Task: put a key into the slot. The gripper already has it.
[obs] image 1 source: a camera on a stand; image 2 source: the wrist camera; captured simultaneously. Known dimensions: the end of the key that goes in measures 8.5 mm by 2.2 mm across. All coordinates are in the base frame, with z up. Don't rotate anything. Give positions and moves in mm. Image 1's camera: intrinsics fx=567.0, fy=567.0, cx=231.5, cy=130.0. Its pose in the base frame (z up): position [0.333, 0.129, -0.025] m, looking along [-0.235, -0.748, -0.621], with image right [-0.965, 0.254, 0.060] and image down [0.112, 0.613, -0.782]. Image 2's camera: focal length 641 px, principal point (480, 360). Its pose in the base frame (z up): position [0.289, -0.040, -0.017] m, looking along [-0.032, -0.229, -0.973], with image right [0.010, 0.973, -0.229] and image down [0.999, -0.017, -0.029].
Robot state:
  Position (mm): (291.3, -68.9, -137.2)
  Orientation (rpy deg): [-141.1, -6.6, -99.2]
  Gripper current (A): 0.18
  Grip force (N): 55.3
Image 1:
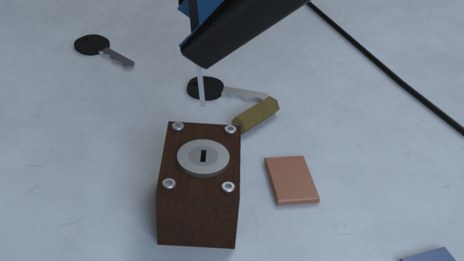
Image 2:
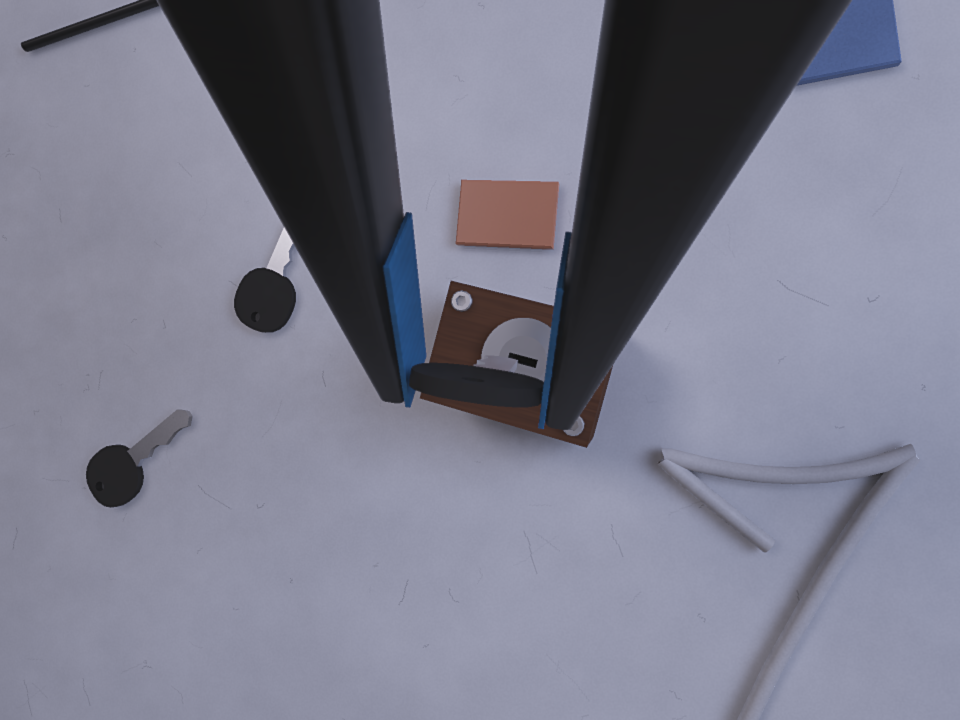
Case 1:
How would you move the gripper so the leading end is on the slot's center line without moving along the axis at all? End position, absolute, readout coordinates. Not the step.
(290.3, -68.6, -137.2)
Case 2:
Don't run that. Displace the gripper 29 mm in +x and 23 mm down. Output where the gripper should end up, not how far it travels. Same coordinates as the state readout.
(320.3, -68.9, -160.2)
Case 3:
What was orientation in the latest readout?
[-141.1, -6.6, -99.2]
